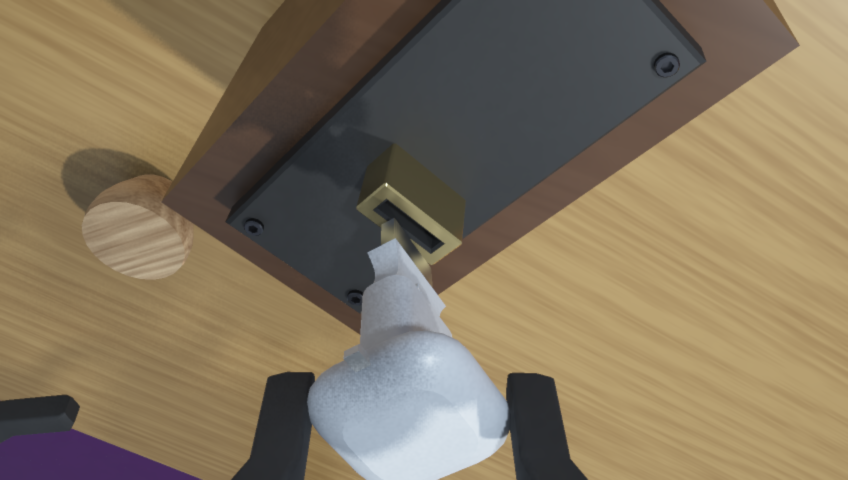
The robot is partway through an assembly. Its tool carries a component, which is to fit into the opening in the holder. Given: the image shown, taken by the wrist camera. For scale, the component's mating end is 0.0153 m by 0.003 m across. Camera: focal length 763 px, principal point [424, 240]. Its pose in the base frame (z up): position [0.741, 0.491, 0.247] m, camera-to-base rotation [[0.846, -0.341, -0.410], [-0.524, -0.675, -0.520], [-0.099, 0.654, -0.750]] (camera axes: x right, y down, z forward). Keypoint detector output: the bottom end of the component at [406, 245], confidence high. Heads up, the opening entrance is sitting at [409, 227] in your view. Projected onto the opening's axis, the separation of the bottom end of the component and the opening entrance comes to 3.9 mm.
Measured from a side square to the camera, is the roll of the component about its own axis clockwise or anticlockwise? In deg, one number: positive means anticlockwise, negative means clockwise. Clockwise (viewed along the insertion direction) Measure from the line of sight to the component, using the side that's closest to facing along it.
30
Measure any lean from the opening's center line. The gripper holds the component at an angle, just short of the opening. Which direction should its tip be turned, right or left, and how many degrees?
Right, 6 degrees
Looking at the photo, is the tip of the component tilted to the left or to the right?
To the left.
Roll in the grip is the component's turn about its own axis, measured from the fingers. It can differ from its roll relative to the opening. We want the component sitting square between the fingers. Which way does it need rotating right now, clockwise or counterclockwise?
It needs rotating clockwise, by 31°.
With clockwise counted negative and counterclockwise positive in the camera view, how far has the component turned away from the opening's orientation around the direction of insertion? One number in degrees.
-17°
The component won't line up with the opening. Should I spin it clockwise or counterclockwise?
Spin it 17° counterclockwise.
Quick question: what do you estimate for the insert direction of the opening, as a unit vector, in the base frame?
[0.00, 0.00, -1.00]
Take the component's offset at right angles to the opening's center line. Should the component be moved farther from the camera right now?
No
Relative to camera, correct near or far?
Near
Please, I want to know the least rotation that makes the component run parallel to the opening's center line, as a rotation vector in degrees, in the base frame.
[2, -10, 0]
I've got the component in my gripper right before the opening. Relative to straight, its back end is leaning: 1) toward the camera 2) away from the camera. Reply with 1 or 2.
1
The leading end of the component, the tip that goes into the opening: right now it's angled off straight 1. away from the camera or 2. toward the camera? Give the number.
1
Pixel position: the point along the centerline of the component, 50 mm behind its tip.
[410, 424]
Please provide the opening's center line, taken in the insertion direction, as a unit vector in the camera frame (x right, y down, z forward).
[0.10, -0.65, 0.75]
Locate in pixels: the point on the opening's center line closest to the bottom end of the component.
[407, 238]
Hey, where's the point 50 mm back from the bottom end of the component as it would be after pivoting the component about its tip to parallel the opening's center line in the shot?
[371, 449]
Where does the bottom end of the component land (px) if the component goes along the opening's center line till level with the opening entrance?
[409, 233]
